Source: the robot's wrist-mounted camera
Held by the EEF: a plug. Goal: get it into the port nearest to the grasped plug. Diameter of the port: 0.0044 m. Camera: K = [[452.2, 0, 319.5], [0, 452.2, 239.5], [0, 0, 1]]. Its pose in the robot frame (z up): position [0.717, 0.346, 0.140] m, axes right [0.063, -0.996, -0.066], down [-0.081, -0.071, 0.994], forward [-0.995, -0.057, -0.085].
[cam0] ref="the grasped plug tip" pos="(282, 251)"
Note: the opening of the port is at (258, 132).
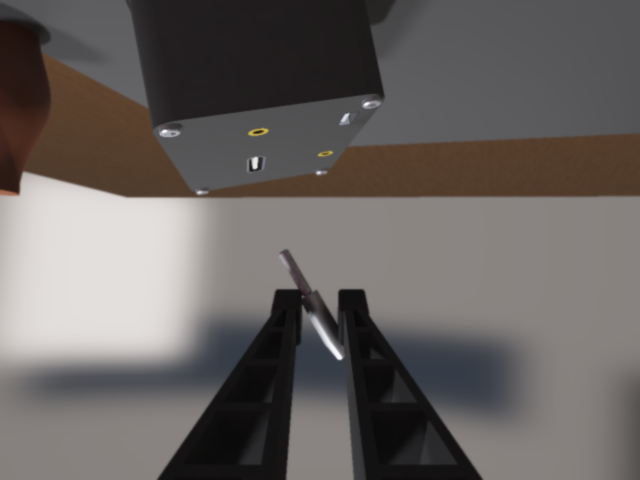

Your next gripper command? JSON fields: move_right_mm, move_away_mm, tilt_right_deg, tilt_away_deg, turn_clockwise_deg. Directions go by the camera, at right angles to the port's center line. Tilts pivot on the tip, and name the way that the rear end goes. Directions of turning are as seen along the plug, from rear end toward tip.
{"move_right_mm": -0.3, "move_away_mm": 0.9, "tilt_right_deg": -19, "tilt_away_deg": 0, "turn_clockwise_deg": 0}
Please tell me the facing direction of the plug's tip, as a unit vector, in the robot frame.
[0.03, 0.57, -0.82]
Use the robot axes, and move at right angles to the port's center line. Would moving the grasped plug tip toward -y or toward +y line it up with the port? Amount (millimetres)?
+y, 0.3 mm
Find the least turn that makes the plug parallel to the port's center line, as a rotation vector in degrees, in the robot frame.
[-19, 0, 0]
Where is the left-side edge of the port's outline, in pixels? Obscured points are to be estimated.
(252, 133)
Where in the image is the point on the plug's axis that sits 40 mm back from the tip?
(339, 347)
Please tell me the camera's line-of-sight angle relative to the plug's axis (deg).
88°
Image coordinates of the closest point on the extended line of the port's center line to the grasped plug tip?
(281, 251)
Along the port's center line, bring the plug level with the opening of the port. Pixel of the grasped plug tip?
(259, 131)
